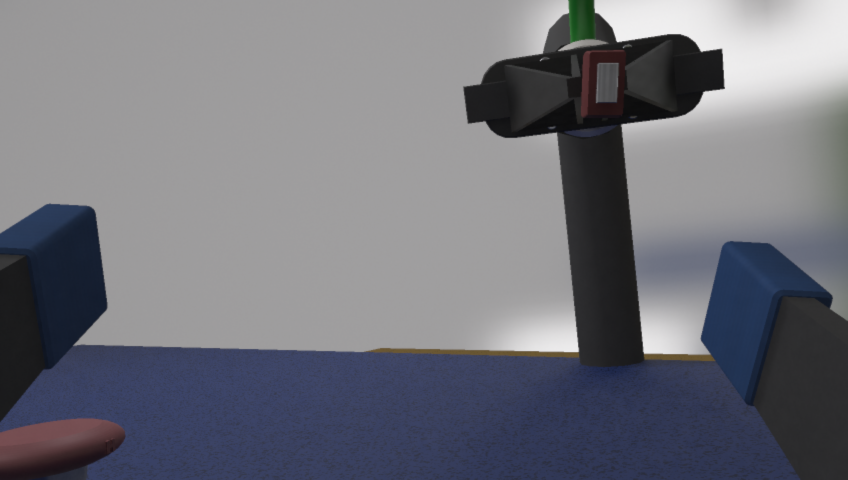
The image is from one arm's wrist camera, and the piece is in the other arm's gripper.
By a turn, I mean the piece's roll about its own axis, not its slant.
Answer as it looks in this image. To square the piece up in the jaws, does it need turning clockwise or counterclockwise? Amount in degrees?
7° counterclockwise

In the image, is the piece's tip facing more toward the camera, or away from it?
toward
